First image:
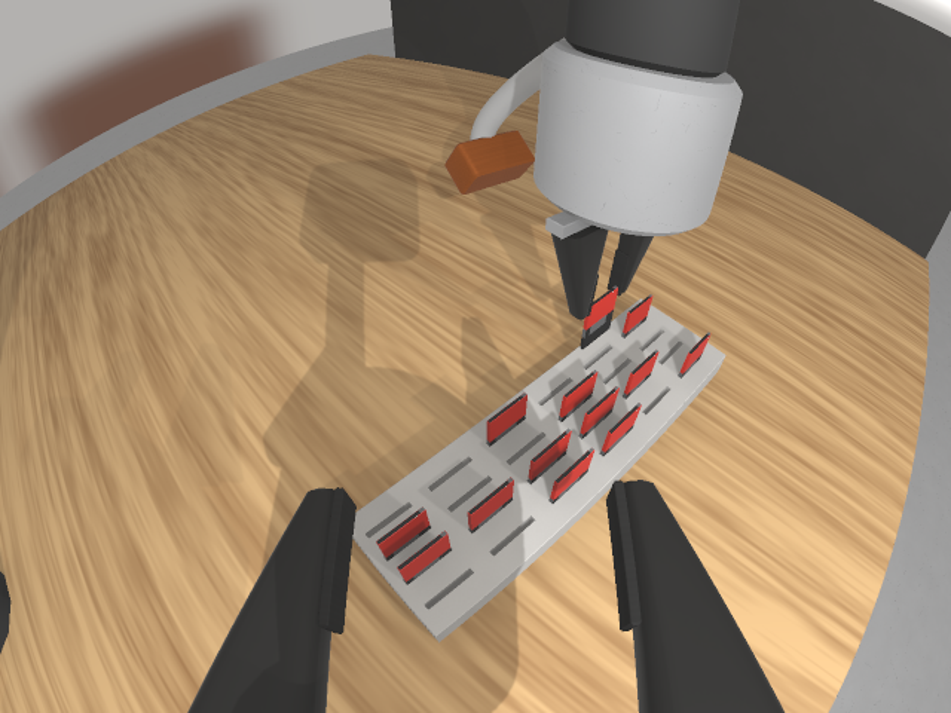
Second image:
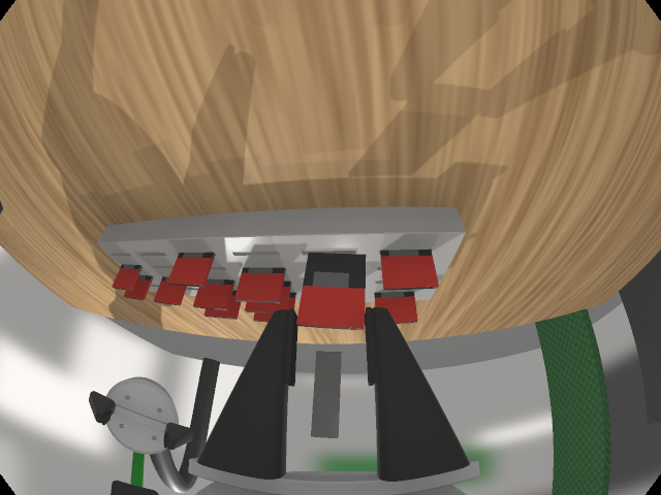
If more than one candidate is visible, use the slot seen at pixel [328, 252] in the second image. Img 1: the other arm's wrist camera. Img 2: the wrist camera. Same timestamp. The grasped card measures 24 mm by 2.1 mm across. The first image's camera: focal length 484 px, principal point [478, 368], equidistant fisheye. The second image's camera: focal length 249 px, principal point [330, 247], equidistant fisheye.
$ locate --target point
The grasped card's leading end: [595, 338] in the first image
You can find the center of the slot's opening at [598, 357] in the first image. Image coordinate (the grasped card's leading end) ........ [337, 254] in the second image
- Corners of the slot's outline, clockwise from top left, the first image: [582, 366], [609, 344], [613, 347], [586, 369]
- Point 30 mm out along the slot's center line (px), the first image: [607, 318]
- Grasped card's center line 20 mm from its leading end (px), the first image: [599, 313]
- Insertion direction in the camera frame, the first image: [0.02, 0.65, 0.76]
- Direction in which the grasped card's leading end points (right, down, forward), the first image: [0.05, 0.62, 0.78]
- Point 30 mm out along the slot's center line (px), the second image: [324, 313]
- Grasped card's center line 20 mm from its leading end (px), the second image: [332, 297]
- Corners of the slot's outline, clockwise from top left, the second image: [301, 251], [355, 250], [355, 254], [302, 255]
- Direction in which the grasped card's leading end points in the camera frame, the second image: [0.09, -0.80, 0.60]
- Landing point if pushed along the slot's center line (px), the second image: [337, 242]
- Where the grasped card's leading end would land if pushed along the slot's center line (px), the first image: [593, 346]

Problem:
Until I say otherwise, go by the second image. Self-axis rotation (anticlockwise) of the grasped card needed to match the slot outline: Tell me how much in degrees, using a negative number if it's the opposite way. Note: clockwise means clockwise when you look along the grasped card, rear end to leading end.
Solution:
1

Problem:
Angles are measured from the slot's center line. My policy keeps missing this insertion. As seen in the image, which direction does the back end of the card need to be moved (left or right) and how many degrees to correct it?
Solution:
Right, 3 degrees

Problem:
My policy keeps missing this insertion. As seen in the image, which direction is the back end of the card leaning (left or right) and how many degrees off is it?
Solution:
Left, 3 degrees

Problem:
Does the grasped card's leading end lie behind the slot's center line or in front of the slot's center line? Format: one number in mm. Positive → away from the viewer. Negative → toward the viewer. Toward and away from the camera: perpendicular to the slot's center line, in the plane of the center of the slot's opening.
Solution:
-7.8

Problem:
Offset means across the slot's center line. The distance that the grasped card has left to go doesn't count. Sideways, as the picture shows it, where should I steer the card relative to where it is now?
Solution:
Further left
